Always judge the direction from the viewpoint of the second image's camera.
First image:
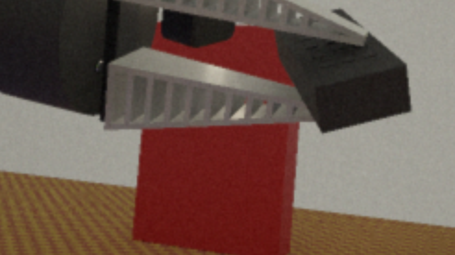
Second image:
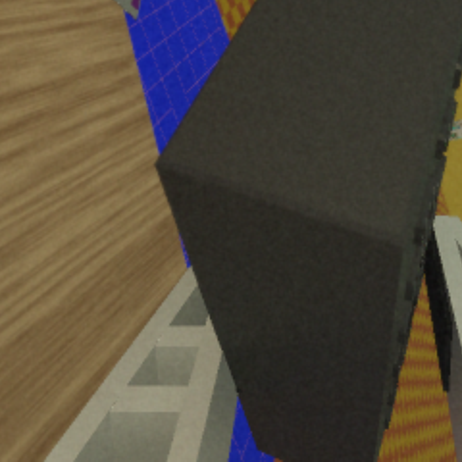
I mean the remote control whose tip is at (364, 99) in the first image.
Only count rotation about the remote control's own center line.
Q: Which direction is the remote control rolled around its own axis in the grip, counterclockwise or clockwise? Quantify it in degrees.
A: clockwise, 19 degrees
